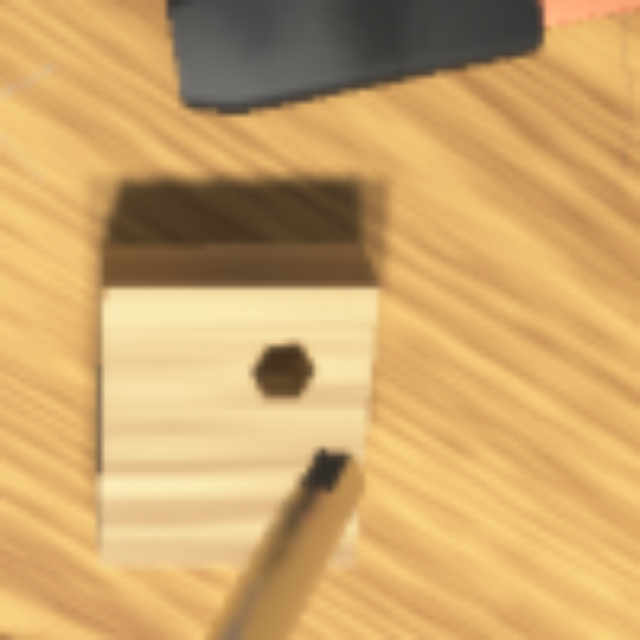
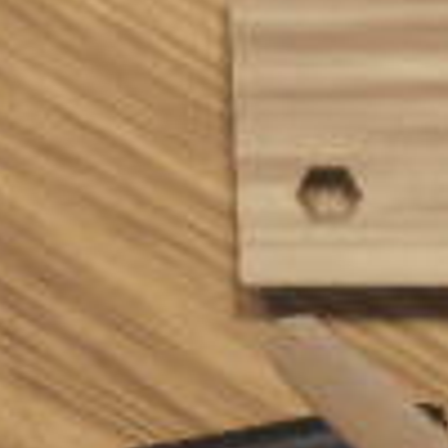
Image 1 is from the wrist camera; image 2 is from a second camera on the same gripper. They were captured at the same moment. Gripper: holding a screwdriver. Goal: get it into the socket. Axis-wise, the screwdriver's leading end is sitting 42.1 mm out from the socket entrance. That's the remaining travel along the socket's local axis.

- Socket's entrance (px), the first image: (283, 371)
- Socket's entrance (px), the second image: (328, 196)
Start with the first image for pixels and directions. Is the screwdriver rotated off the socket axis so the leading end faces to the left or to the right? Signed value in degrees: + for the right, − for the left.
+19
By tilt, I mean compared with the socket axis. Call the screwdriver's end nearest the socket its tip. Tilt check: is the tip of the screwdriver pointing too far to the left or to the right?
right
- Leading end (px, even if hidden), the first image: (334, 476)
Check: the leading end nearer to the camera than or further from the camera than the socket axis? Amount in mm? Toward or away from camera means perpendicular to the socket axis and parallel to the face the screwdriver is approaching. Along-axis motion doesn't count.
6 mm nearer
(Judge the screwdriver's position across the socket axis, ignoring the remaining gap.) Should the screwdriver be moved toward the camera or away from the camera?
away from the camera
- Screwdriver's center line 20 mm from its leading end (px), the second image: (349, 395)
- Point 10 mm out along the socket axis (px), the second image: (321, 214)
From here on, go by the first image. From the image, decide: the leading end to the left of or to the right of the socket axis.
Right
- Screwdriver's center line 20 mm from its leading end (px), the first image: (286, 566)
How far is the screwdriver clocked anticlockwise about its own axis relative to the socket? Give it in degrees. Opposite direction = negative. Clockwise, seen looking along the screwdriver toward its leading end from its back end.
-1
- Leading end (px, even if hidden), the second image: (295, 344)
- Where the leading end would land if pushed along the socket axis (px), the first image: (288, 318)
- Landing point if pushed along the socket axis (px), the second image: (328, 253)
